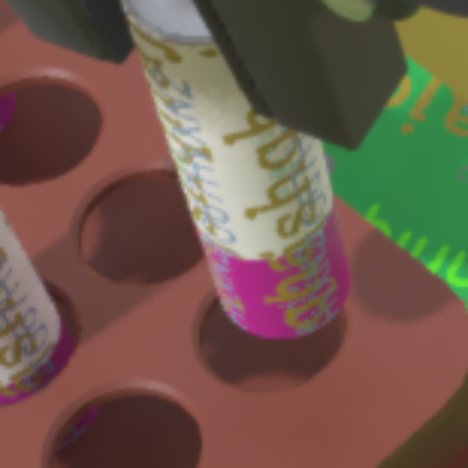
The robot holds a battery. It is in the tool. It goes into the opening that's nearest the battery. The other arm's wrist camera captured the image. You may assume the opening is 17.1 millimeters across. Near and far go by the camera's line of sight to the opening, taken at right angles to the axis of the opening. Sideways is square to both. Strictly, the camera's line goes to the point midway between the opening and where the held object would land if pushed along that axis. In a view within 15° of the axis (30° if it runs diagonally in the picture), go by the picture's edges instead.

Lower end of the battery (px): [285, 285]
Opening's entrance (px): [271, 325]
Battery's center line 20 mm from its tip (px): [255, 178]
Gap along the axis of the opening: 11.0 mm
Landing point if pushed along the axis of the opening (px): [305, 340]
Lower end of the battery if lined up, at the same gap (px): [249, 269]
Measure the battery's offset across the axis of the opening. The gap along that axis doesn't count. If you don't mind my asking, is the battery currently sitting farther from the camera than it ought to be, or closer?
closer
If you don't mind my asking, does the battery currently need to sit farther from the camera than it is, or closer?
farther
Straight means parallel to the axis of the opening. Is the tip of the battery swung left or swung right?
It's swung left.
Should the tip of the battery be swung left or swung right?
It should be swung right.
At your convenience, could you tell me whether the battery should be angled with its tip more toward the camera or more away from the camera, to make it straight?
Toward
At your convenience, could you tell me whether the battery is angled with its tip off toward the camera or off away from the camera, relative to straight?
Away
